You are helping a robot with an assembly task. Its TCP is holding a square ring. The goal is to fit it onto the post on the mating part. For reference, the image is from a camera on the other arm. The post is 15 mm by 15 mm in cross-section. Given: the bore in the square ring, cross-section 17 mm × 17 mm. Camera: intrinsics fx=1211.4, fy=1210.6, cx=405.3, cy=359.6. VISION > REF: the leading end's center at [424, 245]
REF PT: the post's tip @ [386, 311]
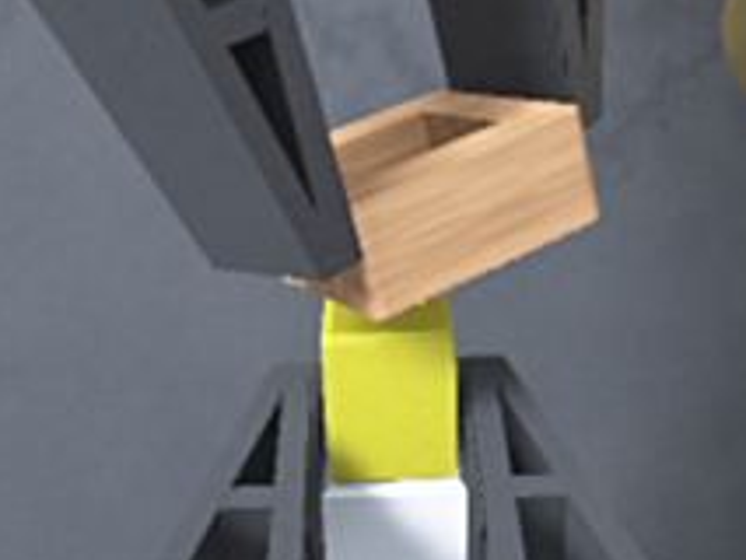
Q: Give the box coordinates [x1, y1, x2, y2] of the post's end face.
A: [329, 290, 445, 335]

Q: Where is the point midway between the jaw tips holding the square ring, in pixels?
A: [418, 190]

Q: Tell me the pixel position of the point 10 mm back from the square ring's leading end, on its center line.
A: [403, 163]

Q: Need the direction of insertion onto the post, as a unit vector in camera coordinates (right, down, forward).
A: [0.03, 0.91, 0.41]

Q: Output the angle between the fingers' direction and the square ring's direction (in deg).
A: 0°

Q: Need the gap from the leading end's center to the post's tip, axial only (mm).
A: 8.6 mm

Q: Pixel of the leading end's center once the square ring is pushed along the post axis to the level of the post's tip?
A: [426, 315]

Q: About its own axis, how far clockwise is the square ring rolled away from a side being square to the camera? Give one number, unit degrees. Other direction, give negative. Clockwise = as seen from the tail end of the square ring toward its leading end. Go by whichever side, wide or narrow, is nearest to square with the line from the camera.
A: -27

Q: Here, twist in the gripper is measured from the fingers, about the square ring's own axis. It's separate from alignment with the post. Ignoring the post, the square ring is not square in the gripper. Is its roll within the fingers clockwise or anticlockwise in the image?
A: Clockwise

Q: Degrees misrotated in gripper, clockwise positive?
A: +15°

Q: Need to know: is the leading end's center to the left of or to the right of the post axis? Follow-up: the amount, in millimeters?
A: right, 4.7 mm

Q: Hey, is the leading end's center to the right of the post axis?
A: yes

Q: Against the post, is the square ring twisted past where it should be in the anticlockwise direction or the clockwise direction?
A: anticlockwise

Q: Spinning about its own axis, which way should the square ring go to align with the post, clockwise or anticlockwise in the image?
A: It should go clockwise.

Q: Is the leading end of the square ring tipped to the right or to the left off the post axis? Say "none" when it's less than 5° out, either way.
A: right

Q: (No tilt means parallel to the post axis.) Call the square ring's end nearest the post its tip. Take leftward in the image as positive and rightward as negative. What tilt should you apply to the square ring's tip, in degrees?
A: 13°

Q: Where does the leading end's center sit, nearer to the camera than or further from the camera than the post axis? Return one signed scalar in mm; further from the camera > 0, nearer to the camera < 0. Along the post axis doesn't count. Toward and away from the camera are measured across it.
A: -1.6
